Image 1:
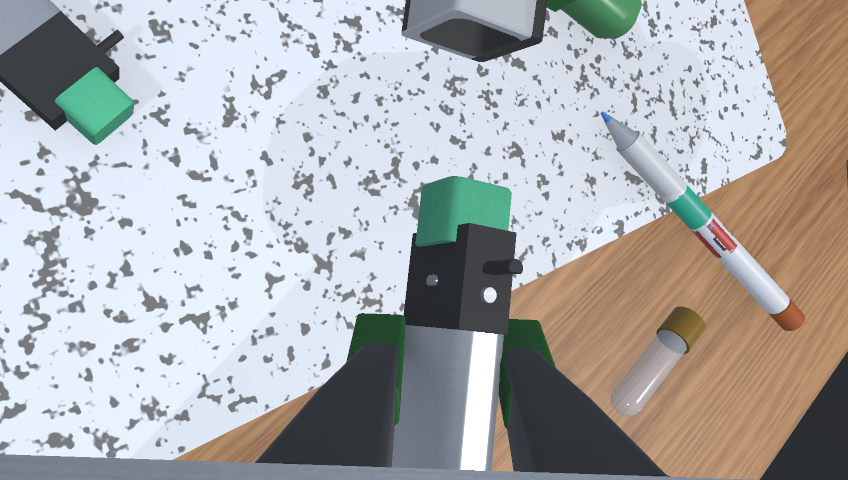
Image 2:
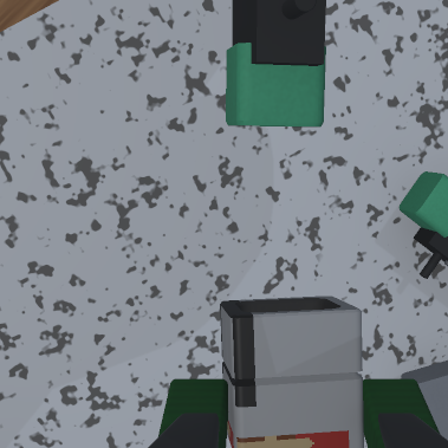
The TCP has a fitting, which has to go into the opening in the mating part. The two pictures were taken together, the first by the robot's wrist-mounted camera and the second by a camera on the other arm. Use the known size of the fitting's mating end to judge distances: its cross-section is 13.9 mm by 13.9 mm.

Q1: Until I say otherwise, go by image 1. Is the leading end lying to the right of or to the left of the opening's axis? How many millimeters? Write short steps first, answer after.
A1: Leading end at (466,187), opening at (469,38)
Gap along the axis ≈ 29.3 mm
Pushed straight in, it lands at (486,38)
Its miss has a component of 16.2 px to the right
Scale that way ≈ 5.12 px/mm
Offset = 16.2 / 5.12 = 3.2 mm
Answer: right, 3.2 mm
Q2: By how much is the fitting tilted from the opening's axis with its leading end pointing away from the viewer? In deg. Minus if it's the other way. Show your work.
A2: If it were straight, the fitting would be seen about 83° from end-on
It's seen about 77° from end-on
Its rear end leans 83 - 77 = 6° toward the viewer, so its leading end points away from the viewer
Answer: 6
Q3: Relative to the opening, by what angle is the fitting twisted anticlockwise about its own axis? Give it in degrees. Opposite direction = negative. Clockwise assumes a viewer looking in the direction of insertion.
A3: 3
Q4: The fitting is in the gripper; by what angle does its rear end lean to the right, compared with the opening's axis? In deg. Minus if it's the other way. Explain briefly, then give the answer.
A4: Leading end at (466,187)
50 mm back along its center line: (439,454)
If it were straight, that would be at (431,446)
The difference has a component of 7.9 px to the right
At about 5.37 px/mm, that's 7.9 / 5.37 = 1.5 mm
Its rear end leans asin(1.5 / 50) = 2° that way, so its leading end points to the left
Answer: 2
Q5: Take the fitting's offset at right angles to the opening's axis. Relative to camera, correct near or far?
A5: Far
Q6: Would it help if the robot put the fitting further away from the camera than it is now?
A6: Yes
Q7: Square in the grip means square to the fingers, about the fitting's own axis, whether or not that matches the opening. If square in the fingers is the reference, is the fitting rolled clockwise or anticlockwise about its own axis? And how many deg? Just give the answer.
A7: clockwise, 27°
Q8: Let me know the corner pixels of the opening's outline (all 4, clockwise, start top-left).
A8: (417,36), (459,17), (524,41), (478,57)
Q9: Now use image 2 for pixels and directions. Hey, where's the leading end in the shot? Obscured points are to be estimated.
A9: (273,126)
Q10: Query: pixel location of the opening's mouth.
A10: (286,304)
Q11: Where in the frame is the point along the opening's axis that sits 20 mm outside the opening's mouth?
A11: (282,185)
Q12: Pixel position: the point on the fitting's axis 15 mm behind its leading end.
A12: (275,28)
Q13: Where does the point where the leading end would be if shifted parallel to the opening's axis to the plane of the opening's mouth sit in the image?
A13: (278,307)
